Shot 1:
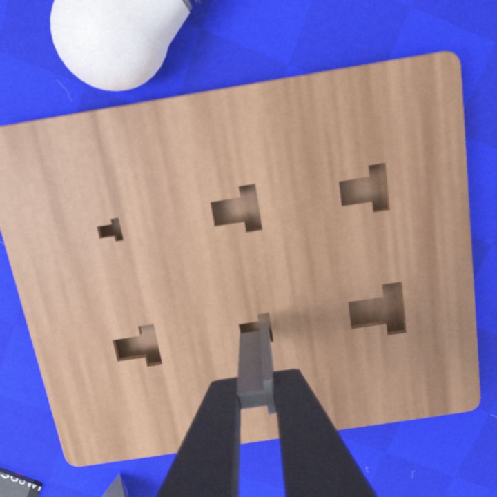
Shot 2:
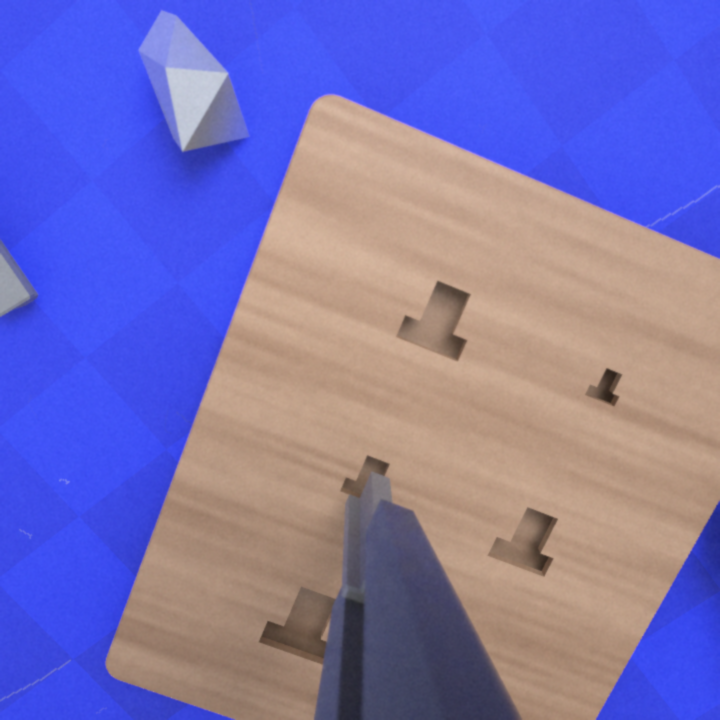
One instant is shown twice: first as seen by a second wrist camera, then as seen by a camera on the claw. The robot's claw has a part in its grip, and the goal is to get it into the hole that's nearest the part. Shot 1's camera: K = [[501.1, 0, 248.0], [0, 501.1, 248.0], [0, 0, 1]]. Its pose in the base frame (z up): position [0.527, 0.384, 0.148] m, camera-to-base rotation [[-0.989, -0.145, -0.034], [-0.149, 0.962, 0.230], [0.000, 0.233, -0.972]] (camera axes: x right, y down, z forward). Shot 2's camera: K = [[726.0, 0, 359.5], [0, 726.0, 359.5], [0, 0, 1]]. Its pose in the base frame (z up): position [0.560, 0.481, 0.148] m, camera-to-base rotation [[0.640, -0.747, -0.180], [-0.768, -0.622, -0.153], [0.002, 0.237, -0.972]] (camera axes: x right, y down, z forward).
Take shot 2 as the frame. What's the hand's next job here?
It's lined up and straight, so guide it straight in.
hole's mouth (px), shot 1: (255, 329)
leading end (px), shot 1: (255, 337)
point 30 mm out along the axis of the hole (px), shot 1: (257, 379)
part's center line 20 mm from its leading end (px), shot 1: (256, 370)
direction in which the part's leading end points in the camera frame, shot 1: [0.00, -0.23, 0.97]
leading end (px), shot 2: (372, 492)
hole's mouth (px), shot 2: (369, 479)
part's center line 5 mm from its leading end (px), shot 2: (373, 503)
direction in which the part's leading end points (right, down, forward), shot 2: [0.00, -0.24, 0.97]
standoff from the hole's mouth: 6.3 mm
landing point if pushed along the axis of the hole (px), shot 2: (371, 479)
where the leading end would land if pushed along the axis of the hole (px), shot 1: (254, 328)
